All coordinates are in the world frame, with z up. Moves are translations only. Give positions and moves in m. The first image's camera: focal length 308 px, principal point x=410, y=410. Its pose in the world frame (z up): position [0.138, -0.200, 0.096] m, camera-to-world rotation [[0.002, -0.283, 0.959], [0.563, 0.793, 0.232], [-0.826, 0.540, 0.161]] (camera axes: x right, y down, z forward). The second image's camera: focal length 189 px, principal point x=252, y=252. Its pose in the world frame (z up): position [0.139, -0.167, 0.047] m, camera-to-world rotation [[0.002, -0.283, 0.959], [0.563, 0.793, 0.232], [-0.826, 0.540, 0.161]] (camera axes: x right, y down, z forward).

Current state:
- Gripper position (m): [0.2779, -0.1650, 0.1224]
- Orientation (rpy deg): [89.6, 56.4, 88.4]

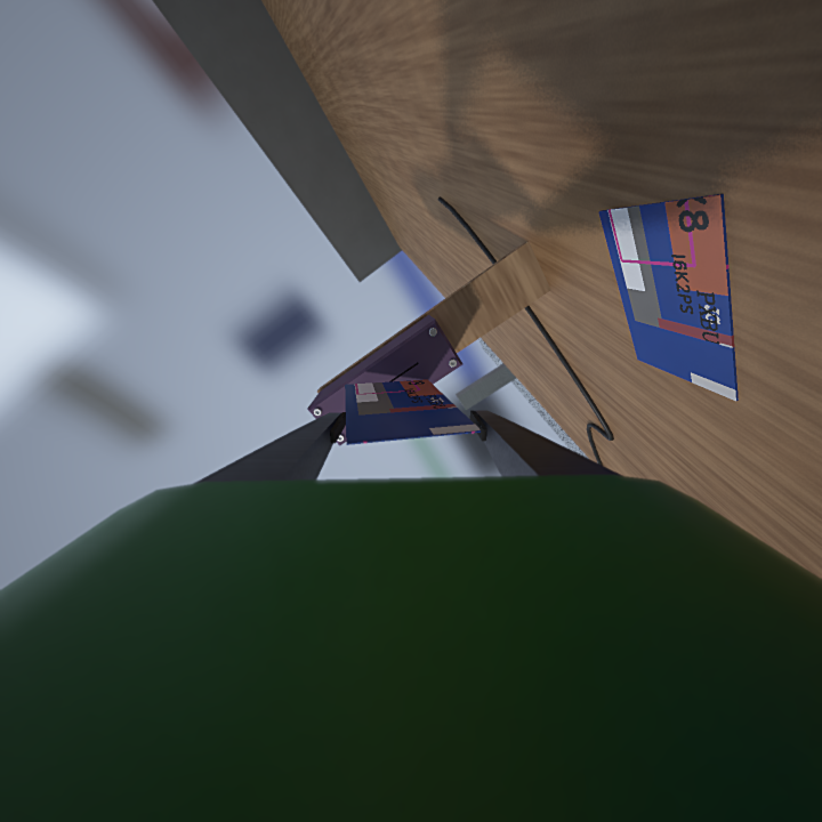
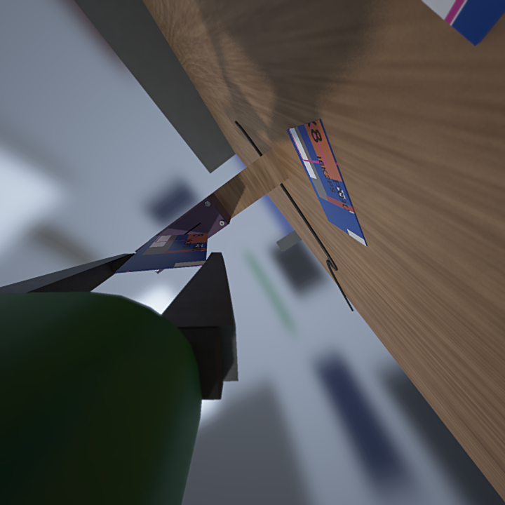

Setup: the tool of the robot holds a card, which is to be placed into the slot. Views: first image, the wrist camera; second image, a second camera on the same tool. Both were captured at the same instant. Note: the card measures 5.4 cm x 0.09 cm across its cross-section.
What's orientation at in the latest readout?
[89.6, 56.4, 88.4]
